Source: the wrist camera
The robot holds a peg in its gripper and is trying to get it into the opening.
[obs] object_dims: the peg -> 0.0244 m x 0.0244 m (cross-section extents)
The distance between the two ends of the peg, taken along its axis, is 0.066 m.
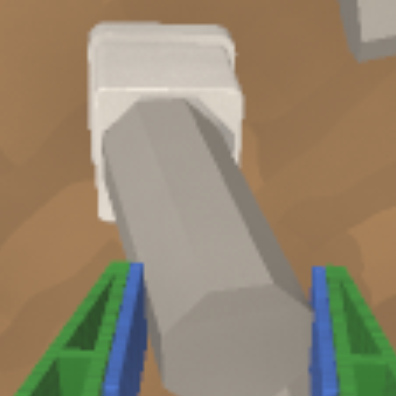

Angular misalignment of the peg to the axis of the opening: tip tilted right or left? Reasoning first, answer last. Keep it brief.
Tip at (161, 153)
50 mm back along its center line: (215, 290)
If it were straight, that would be at (175, 272)
The difference has a component of 38.0 px right
At about 5.98 px/mm, that's 38.0 / 5.98 = 6.4 mm
Its tail end leans asin(6.4 / 50) = 7° that way, so its tip points left
Final answer: Left
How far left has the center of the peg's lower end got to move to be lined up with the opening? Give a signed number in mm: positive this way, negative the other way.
-1.6
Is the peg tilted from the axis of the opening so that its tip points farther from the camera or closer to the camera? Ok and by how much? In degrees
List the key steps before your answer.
Tip at (161, 153)
50 mm back along its center line: (215, 290)
If it were straight, that would be at (175, 272)
The difference has a component of 25.3 px farther from the camera
At about 5.13 px/mm, that's 25.3 / 5.13 = 4.9 mm
Its tail end leans asin(4.9 / 50) = 6° that way, so its tip points closer to the camera
Final answer: Closer, 6°
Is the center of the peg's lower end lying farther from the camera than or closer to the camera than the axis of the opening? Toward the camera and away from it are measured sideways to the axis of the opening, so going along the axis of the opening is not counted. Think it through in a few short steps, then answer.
Tip at (161, 153), opening at (169, 158)
Gap along the axis ≈ 6.1 mm
Pushed straight in, it lands at (159, 142)
Its miss has a component of 16.6 px closer to the camera
Scale that way ≈ 4.32 px/mm
Offset = 16.6 / 4.32 = 3.8 mm
Final answer: Closer
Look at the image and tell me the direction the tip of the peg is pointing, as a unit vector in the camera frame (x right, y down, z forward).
[-0.26, -0.57, 0.78]
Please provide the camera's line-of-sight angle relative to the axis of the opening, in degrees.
23°
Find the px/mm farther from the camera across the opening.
4.3
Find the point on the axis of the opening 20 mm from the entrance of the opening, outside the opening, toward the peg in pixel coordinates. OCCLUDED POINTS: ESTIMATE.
(174, 198)
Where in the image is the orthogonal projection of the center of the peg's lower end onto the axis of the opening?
(170, 169)
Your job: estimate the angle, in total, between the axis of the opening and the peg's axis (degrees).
9°
